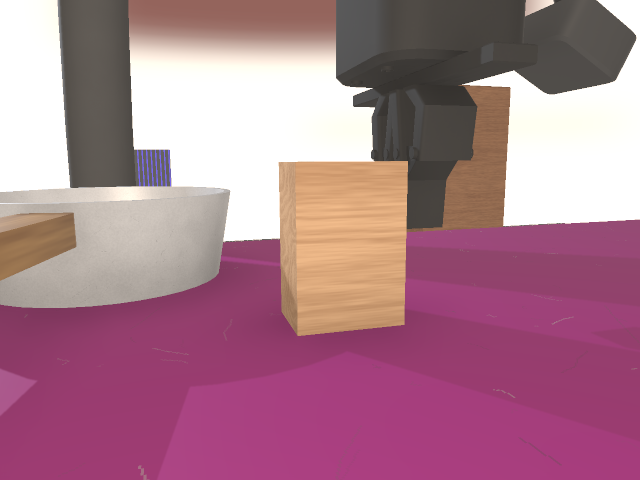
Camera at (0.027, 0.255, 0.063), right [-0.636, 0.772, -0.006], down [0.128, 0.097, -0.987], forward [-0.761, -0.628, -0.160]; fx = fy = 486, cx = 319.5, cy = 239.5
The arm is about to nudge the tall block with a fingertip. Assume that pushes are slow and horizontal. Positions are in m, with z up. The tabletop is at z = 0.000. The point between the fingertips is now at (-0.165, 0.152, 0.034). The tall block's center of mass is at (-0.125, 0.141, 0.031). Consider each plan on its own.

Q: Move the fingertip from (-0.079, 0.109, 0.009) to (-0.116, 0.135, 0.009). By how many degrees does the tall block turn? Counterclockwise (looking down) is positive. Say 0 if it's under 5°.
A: 0

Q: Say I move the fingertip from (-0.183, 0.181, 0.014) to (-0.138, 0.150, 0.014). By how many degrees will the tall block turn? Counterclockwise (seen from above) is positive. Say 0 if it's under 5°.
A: 0

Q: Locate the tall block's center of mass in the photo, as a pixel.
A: (340, 241)
